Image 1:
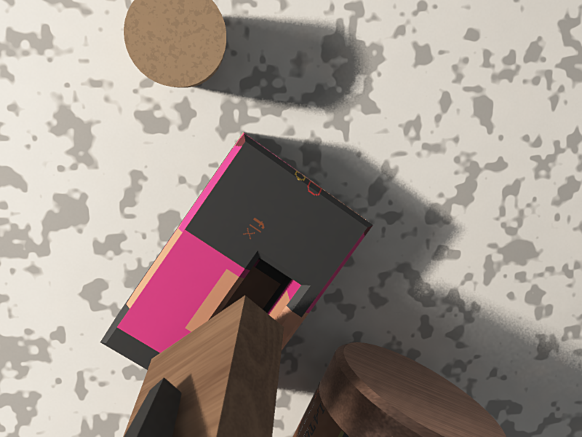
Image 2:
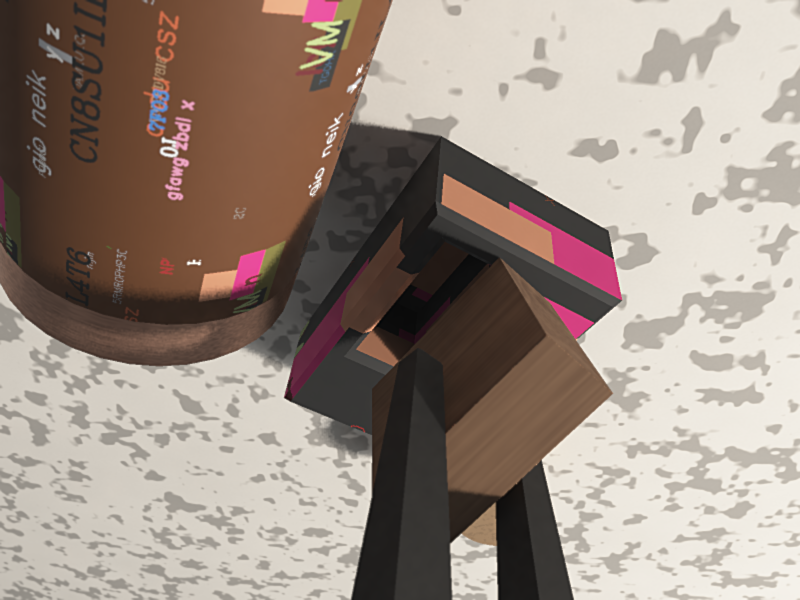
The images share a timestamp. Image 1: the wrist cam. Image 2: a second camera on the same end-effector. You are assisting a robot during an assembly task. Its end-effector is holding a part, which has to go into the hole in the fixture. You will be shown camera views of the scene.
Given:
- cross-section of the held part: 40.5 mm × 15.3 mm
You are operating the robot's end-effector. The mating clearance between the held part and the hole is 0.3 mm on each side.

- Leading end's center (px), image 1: (215, 343)
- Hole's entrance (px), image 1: (242, 326)
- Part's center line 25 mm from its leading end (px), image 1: (196, 418)
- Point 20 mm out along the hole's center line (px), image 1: (243, 354)
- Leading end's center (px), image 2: (459, 346)
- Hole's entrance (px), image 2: (426, 320)
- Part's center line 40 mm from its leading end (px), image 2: (487, 441)
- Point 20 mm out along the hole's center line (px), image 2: (420, 387)
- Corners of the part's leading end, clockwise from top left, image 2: (499, 257), (549, 302), (422, 428), (371, 388)
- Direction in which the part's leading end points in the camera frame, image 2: [-0.04, -0.33, 0.94]
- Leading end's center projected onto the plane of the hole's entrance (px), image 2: (460, 316)
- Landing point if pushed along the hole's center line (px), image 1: (216, 330)
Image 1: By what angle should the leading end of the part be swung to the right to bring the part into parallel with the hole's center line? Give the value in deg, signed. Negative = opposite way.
-7
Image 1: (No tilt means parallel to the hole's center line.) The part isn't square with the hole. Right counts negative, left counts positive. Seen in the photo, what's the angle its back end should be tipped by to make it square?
-7°
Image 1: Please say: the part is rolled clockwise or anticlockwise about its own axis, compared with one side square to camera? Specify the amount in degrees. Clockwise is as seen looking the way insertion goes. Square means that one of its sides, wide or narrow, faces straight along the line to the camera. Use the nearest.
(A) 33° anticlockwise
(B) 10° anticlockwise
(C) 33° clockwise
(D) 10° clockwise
C
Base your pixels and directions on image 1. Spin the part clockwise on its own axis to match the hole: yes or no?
No
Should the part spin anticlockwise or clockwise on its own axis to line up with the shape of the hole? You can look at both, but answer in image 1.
Anticlockwise
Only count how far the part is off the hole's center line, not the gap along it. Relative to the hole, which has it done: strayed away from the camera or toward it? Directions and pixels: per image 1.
away
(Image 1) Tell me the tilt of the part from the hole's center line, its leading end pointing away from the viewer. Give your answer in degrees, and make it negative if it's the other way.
-24
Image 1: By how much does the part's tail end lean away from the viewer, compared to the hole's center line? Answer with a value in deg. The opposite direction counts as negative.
+24
